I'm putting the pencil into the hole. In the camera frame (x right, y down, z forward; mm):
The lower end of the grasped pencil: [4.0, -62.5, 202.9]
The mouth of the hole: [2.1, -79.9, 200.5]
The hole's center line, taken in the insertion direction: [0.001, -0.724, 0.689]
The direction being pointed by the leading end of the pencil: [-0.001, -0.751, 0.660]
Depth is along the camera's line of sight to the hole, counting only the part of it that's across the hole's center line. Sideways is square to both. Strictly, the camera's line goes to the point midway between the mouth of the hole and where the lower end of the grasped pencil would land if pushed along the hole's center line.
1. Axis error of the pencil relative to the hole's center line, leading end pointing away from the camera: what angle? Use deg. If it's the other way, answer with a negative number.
-2
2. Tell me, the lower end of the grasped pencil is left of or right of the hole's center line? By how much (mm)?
1.5 mm right
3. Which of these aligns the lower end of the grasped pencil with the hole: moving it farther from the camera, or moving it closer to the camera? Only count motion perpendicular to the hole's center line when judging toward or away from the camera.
closer
